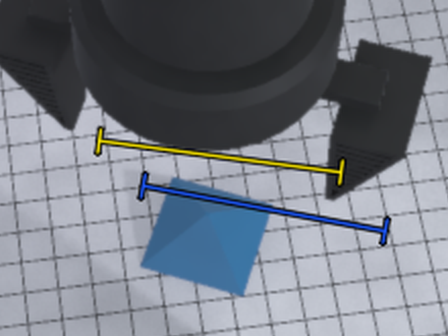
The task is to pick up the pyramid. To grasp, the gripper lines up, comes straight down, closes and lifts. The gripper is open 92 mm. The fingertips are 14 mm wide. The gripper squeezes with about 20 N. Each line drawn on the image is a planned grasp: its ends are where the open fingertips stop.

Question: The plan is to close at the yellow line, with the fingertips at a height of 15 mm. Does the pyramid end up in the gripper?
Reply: No
